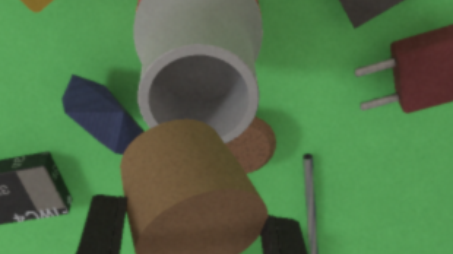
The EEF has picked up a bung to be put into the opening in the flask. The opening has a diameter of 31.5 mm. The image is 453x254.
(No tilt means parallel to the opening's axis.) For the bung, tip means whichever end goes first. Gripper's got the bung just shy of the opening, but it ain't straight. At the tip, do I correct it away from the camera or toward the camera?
Away
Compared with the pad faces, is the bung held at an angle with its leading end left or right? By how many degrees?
Left, 19.7 deg
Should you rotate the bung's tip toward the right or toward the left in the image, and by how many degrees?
Toward the right, 18.5°
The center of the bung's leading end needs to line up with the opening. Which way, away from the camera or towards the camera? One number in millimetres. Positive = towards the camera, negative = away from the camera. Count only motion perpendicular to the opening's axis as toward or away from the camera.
-4
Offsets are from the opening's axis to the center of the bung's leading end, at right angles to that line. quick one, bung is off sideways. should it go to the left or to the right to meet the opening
to the right
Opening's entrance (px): (198, 100)
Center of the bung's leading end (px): (171, 159)
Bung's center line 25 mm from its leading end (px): (202, 235)
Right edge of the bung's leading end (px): (221, 148)
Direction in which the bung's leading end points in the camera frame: [-0.31, -0.74, 0.60]
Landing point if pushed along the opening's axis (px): (175, 90)
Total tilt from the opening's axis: 20.8 deg
